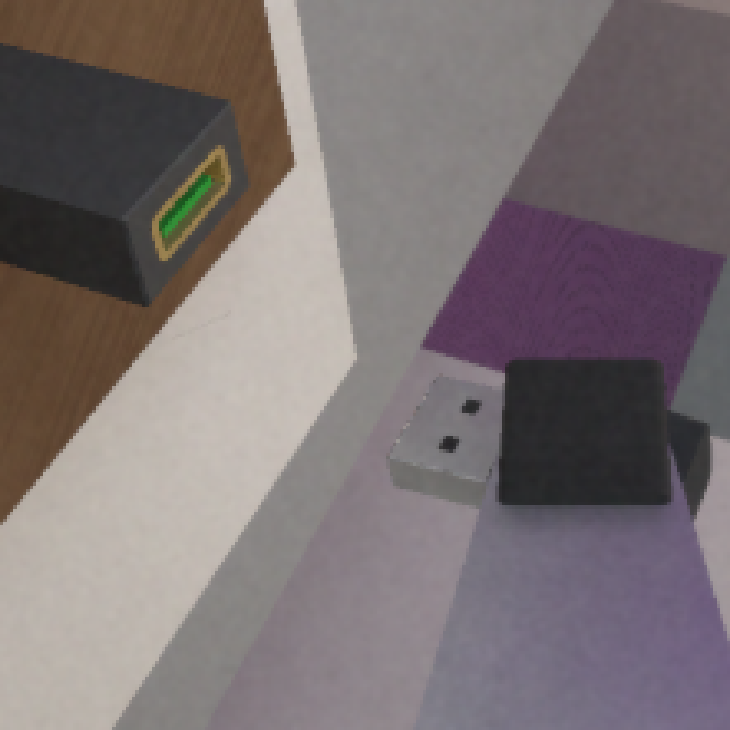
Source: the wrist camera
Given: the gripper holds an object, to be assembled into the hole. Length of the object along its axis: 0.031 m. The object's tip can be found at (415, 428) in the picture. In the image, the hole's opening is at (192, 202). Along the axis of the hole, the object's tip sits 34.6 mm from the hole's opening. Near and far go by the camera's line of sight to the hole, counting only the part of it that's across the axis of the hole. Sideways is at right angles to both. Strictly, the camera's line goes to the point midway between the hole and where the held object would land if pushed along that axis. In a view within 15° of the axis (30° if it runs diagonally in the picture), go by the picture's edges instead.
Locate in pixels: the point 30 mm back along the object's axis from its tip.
(684, 495)
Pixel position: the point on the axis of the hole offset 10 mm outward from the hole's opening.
(265, 223)
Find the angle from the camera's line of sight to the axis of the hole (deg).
59°
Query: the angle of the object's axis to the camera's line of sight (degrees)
65°
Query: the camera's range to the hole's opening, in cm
16.7 cm
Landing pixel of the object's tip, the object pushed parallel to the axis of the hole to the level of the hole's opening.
(144, 341)
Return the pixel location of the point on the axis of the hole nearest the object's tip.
(459, 277)
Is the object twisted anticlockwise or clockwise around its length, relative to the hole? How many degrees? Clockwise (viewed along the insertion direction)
clockwise, 4°
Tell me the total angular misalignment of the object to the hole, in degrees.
6°
